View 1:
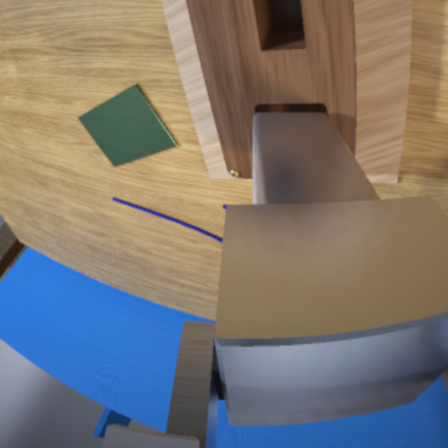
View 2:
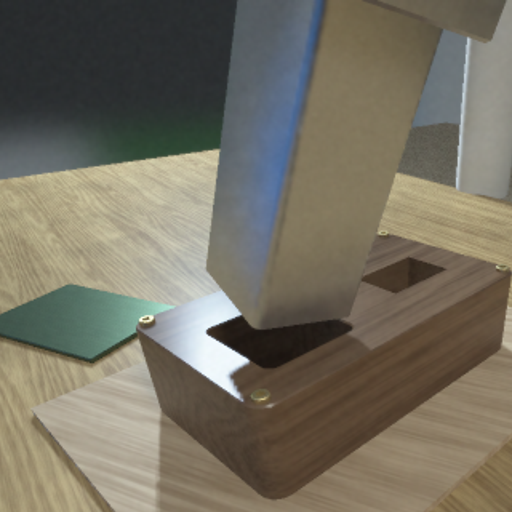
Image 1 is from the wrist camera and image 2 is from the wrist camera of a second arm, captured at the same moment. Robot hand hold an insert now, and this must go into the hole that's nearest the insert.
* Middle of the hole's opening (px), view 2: x=279, y=328
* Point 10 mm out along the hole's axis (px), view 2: x=276, y=305
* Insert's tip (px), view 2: x=278, y=291
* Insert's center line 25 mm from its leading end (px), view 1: x=295, y=169
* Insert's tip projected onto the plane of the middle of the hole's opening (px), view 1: x=292, y=132

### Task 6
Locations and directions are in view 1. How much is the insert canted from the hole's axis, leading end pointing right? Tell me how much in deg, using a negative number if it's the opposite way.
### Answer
-12
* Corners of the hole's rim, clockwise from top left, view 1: x=254, y=105, x=326, y=103, x=328, y=162, x=264, y=161

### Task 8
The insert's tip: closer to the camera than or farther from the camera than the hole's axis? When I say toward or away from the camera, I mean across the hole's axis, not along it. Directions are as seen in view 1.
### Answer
Closer

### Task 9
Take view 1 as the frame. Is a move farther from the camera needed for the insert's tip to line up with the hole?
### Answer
Yes
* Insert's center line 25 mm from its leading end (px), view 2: x=292, y=228
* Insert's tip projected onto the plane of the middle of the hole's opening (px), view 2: x=283, y=327
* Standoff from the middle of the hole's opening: 14.9 mm
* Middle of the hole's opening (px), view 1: x=293, y=134

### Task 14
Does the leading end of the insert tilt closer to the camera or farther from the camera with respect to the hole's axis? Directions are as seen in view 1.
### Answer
Farther

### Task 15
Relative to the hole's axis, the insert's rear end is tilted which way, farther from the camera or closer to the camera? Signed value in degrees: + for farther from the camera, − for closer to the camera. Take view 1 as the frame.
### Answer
-14
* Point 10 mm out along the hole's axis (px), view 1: x=290, y=144
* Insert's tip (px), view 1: x=289, y=147

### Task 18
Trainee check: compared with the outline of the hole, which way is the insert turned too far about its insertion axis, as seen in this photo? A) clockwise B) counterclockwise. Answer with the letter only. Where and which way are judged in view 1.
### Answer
A
